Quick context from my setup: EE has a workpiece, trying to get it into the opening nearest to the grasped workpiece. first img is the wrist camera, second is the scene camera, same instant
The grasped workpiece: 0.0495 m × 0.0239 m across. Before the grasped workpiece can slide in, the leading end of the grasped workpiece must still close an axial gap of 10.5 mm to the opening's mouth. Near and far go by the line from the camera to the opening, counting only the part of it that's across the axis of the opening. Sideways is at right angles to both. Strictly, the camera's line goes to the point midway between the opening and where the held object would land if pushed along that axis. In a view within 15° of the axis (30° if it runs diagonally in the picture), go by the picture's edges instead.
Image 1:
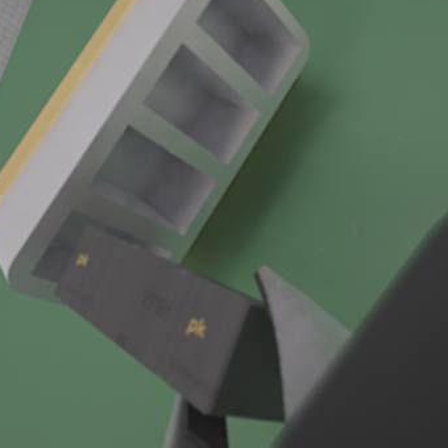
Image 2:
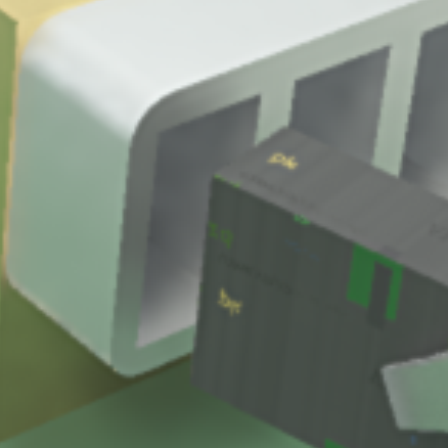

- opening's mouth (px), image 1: x=108, y=262
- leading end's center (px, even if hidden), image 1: x=124, y=277
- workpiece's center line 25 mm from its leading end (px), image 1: x=167, y=302
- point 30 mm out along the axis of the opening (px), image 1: x=146, y=310
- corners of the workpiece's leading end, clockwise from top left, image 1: x=86, y=226, x=180, y=266, x=157, y=322, x=54, y=292
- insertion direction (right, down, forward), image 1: [-0.57, -0.29, 0.77]
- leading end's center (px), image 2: x=234, y=254
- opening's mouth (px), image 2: x=198, y=222
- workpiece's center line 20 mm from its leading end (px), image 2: x=318, y=295
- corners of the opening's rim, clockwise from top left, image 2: x=158, y=132, x=261, y=93, x=234, y=306, x=136, y=349
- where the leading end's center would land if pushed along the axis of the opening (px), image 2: x=199, y=228
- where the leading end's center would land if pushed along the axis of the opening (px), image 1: x=112, y=262

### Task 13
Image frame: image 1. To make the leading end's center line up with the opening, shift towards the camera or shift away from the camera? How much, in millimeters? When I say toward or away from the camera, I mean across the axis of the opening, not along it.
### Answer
1.3 mm towards

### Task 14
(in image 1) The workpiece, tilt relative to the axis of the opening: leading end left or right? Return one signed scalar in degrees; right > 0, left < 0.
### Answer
-12

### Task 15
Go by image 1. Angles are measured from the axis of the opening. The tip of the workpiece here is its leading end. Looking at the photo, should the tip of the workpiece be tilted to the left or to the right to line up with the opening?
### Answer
To the right.

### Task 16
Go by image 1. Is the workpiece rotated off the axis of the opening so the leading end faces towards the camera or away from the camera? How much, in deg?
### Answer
6° away

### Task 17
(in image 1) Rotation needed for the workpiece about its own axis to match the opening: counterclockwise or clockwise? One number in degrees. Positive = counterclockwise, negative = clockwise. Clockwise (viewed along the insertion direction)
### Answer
0
